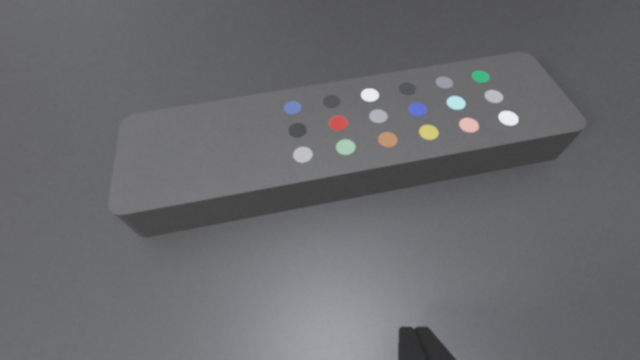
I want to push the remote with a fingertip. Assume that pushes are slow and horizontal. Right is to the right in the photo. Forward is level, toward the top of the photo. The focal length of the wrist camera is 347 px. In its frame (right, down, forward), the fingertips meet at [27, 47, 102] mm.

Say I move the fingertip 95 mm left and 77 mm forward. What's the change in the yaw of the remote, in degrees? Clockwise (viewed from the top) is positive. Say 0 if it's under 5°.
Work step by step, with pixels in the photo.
The push goes from [412, 338] to [159, 140].
In the photo, it goes mostly left.
The center of mass is at [347, 137].
The push's line passes below the center of mass.
Pushing left, below the center of mass, turns it clockwise.
Answer: 21

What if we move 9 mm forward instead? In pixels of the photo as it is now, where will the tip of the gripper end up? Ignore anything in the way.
[408, 306]
